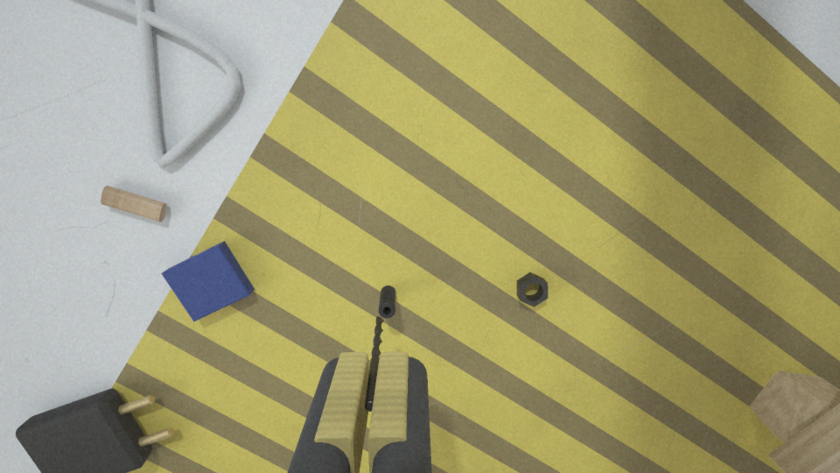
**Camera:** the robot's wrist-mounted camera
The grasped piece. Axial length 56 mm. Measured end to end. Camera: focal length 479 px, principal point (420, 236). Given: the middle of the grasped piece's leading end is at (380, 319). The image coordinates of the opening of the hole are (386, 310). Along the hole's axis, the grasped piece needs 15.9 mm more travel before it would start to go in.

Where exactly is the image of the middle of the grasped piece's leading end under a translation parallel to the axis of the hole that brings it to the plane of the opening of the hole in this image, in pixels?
(381, 302)
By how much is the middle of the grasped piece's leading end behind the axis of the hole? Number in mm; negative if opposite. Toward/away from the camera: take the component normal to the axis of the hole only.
-3.6
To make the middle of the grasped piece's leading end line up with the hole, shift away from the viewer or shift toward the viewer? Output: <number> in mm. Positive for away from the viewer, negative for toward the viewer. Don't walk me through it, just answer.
+3.6
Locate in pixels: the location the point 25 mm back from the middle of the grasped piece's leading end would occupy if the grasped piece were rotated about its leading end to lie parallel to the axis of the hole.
(376, 350)
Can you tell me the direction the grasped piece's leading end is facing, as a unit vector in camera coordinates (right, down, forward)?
[-0.03, -0.26, 0.96]
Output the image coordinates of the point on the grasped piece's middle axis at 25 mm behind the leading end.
(376, 350)
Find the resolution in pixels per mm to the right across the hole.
2.4
